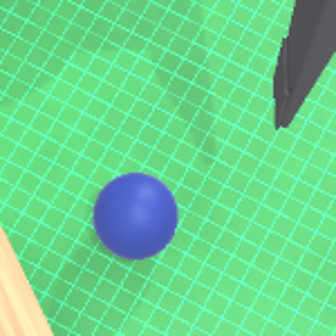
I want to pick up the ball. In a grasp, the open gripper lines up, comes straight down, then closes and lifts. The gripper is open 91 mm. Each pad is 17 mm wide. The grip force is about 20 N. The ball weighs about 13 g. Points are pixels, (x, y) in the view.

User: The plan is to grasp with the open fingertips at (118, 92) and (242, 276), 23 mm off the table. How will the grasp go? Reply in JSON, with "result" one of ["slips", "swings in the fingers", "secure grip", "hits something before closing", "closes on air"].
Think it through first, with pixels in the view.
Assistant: Way in: clear.
The fingers overlap it by 5 mm from their tips.
They meet a corner or a slope.
That's too steep for friction to hold.
Answer: {"result": "slips"}
